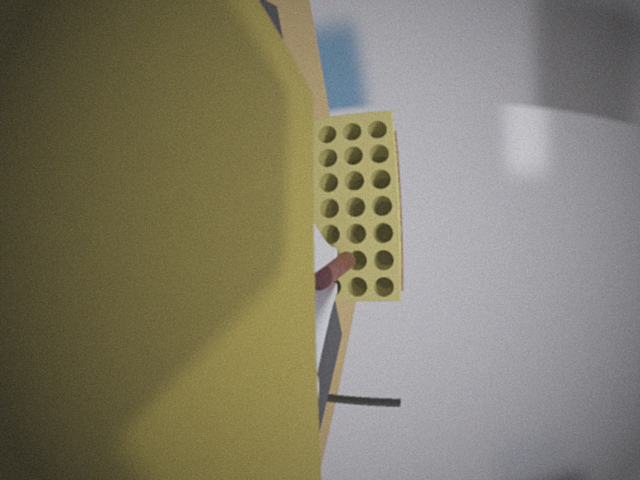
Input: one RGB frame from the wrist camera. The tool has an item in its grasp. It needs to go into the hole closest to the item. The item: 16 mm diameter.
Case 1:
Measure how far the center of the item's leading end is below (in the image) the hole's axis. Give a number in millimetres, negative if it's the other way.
-2.0
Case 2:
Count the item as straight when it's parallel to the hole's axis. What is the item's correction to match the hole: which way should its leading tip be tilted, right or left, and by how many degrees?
Right, 1.9 degrees
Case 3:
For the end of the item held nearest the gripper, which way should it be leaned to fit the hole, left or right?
left
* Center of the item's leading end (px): [346, 260]
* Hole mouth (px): [356, 260]
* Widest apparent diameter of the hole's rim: 20 px
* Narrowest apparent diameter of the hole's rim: 20 px
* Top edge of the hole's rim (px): [356, 250]
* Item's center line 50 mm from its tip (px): [334, 266]
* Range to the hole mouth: 26.0 cm
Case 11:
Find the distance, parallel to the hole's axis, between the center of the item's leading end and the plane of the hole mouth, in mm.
Hard to tell when looking along the axis: probably 12 to 39 mm. A look from the side would settle it.
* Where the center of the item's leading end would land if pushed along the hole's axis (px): [351, 258]
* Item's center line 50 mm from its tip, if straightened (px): [332, 267]
